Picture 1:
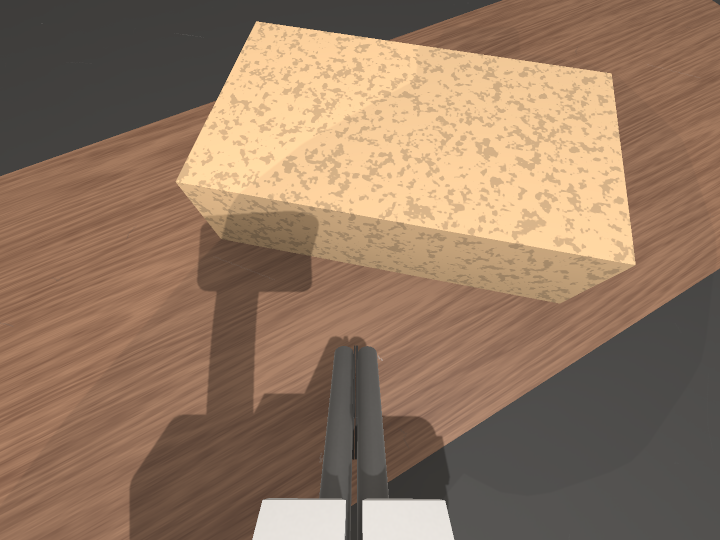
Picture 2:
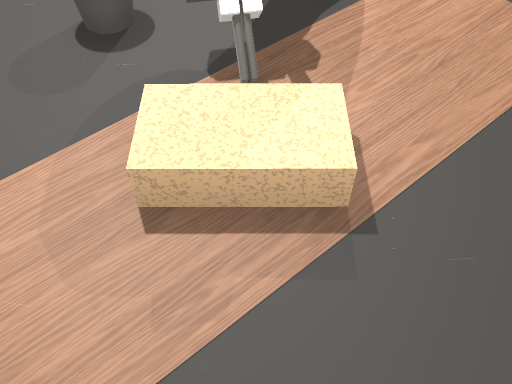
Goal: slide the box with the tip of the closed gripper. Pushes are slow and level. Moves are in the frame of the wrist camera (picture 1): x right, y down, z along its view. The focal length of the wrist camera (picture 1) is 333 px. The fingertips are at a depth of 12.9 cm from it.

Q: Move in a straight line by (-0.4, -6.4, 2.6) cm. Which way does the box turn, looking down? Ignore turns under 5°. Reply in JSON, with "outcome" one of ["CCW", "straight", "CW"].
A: {"outcome": "CW"}

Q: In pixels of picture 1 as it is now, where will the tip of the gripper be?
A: (348, 210)

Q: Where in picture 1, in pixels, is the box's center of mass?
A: (405, 160)
